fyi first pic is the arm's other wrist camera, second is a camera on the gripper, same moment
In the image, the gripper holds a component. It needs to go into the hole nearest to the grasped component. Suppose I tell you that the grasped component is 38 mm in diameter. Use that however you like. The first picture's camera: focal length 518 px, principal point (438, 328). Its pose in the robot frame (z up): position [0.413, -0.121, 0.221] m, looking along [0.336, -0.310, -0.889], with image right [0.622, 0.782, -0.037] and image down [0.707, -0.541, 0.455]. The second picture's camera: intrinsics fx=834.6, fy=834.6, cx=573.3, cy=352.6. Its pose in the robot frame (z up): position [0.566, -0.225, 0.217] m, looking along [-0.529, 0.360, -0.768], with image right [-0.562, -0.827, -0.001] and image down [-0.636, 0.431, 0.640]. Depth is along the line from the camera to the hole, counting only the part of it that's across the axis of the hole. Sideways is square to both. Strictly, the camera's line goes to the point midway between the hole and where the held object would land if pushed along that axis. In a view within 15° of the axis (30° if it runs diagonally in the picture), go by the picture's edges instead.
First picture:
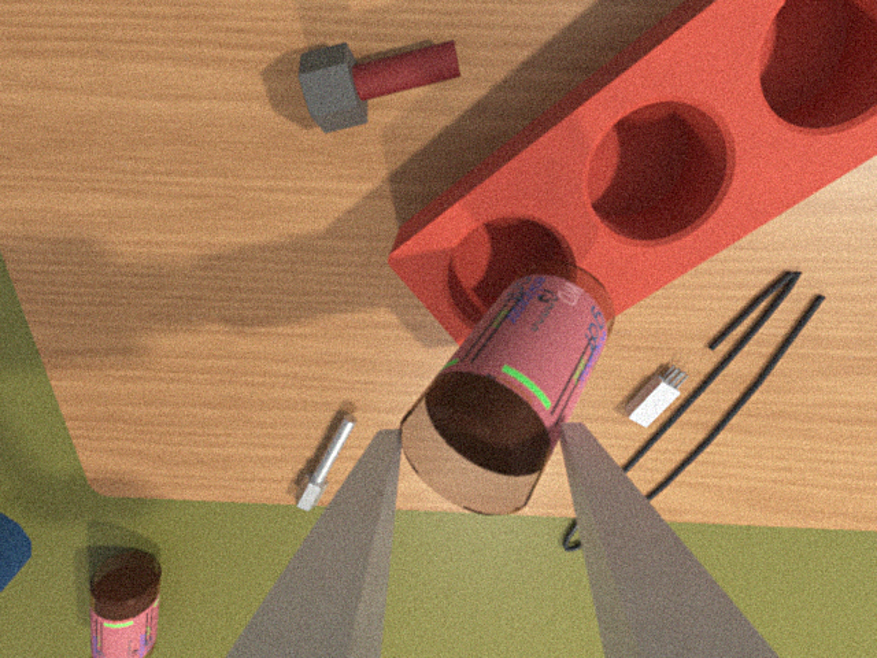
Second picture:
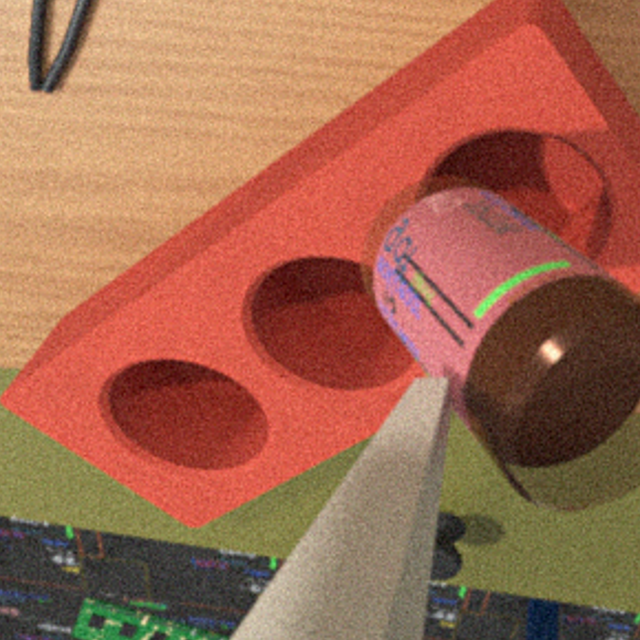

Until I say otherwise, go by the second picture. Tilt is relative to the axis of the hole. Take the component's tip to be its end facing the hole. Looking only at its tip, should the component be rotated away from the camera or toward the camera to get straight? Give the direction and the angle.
Toward the camera, 16°
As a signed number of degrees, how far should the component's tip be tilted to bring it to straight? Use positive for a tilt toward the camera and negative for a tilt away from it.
+16°
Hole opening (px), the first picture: (508, 279)
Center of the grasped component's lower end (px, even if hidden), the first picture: (561, 305)
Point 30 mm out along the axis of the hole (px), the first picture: (516, 312)
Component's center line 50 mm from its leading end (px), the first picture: (503, 397)
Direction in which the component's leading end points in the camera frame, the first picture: [0.50, -0.56, 0.67]
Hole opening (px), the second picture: (517, 222)
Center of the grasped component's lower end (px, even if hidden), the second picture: (439, 253)
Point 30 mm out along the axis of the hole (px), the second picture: (510, 291)
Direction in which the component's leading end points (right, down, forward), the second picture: [-0.48, -0.43, 0.76]
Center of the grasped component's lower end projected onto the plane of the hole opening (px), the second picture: (449, 211)
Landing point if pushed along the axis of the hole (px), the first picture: (553, 284)
